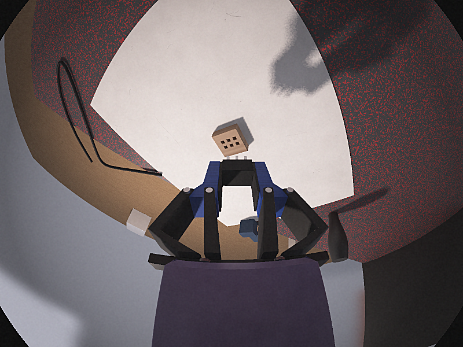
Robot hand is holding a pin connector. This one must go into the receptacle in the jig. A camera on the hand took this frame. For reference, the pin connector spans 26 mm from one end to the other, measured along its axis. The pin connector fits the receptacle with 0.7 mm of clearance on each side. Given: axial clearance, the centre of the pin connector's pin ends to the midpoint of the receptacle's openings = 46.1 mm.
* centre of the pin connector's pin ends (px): (236, 160)
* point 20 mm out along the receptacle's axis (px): (227, 153)
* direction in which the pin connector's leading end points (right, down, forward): [0.00, -0.62, 0.79]
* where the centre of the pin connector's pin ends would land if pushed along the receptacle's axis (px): (241, 134)
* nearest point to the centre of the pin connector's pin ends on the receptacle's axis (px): (223, 169)
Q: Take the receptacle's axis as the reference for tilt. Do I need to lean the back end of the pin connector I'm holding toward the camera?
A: No.
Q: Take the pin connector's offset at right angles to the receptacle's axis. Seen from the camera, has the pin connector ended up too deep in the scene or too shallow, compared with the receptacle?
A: Too shallow
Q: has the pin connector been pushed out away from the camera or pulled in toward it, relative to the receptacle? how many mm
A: pulled in toward the camera, 16.2 mm
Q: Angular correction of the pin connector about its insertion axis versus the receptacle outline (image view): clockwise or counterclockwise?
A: counterclockwise
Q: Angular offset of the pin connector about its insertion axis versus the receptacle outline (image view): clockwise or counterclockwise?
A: clockwise
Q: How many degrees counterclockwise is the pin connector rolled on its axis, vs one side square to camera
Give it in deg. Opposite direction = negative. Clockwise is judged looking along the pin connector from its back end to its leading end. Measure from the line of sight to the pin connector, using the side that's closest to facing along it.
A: -3.6
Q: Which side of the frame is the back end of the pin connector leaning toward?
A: Right
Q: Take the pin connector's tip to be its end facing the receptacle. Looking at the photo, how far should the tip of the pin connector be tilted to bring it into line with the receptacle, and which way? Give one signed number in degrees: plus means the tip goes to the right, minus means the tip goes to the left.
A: 6.9°
